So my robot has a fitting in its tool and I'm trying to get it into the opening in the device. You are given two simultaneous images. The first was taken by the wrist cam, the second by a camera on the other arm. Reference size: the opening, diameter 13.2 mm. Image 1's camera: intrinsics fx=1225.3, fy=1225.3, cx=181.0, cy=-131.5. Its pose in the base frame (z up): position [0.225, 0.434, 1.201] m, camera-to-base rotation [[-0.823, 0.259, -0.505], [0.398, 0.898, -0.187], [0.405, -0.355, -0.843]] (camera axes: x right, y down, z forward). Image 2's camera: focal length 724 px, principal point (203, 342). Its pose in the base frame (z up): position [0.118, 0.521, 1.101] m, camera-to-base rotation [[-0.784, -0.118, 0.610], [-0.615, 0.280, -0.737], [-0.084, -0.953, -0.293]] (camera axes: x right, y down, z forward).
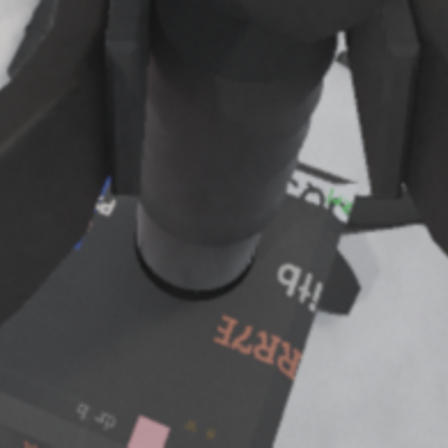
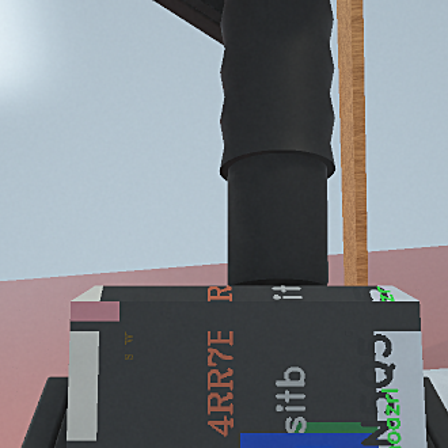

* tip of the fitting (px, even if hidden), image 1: (196, 230)
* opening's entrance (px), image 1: (195, 239)
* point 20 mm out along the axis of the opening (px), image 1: (203, 159)
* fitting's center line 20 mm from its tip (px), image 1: (214, 149)
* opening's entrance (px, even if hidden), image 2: (278, 308)
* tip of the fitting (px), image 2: (277, 288)
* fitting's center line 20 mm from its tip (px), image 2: (277, 139)
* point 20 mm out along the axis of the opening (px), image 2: (275, 161)
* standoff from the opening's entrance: 2.6 mm
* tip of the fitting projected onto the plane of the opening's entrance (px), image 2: (277, 308)
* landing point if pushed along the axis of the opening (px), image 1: (195, 240)
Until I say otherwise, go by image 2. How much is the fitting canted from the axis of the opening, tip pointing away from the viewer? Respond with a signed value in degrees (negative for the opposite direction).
+3
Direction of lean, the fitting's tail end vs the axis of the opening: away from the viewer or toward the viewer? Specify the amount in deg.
3° toward
